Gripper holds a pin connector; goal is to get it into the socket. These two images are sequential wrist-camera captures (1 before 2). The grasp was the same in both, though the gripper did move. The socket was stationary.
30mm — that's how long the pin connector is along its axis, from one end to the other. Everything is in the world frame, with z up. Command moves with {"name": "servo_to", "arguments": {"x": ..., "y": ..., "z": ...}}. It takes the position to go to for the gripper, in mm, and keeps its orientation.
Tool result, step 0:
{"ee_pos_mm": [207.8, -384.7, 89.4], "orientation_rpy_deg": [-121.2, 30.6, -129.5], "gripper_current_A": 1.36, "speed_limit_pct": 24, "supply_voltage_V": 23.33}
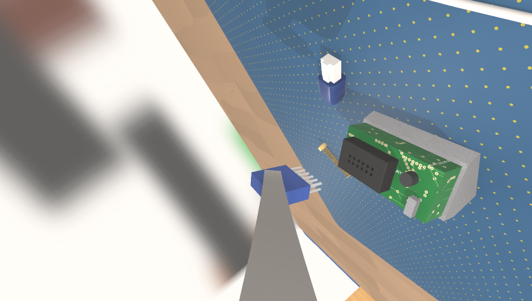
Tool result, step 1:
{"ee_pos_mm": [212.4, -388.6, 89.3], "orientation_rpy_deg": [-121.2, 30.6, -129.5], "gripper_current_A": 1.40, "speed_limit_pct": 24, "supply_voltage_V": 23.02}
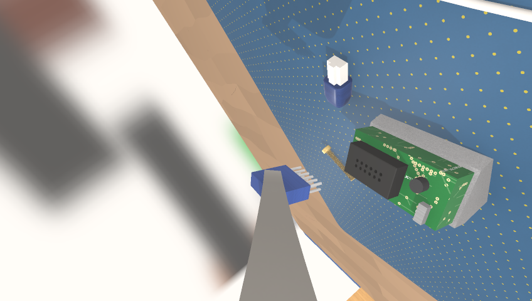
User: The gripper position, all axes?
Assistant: [212.4, -388.6, 89.3]
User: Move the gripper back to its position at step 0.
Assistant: {"name": "servo_to", "arguments": {"x": 207.8, "y": -384.7, "z": 89.4}}
